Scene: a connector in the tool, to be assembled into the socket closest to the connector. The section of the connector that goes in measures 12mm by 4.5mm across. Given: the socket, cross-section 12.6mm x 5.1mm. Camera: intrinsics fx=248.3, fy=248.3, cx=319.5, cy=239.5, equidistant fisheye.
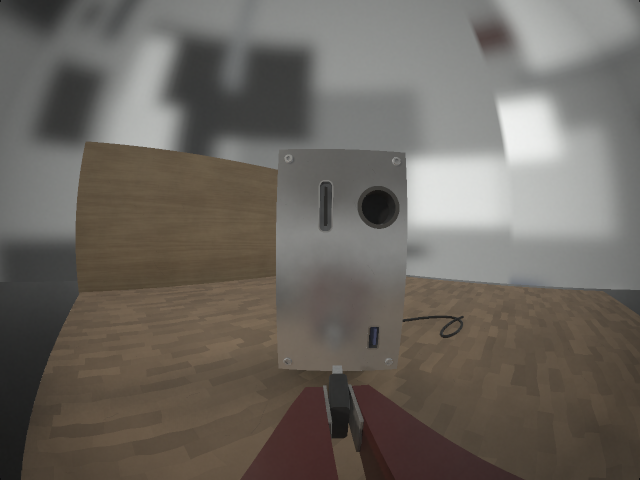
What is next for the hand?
Move the connector 22.4 mm right and 6.5 mm toward the camera. Then slide it straight in.
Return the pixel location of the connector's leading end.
x=336, y=375
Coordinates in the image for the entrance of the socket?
x=373, y=337
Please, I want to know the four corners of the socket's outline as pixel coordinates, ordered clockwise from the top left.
x=369, y=327, x=379, y=326, x=377, y=347, x=368, y=348
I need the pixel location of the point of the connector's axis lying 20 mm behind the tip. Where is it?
x=337, y=400
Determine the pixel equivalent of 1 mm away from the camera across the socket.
1.6
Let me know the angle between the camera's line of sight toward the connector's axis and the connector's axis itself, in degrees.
33
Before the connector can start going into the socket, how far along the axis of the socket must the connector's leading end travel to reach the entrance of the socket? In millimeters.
19.3 mm
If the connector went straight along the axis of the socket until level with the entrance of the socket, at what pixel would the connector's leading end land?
x=335, y=357
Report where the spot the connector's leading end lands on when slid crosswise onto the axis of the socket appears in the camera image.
x=380, y=353
